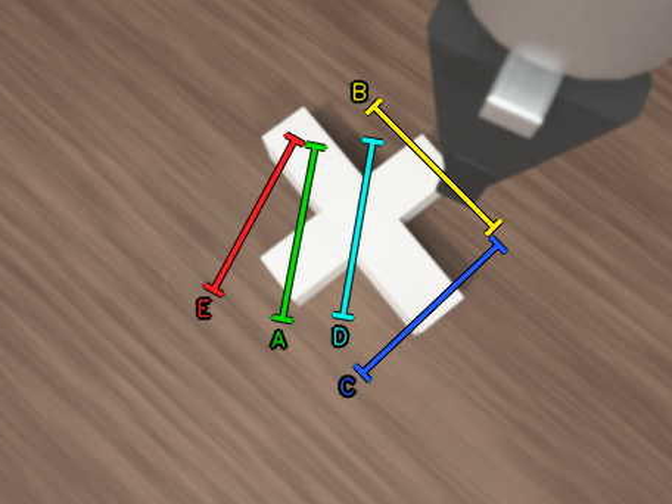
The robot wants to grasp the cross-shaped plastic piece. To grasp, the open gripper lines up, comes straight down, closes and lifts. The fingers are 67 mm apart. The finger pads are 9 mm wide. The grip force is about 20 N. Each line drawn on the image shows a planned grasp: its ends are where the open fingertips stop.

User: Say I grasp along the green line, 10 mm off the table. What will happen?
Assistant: A finger hits the cross-shaped plastic piece on the way in.
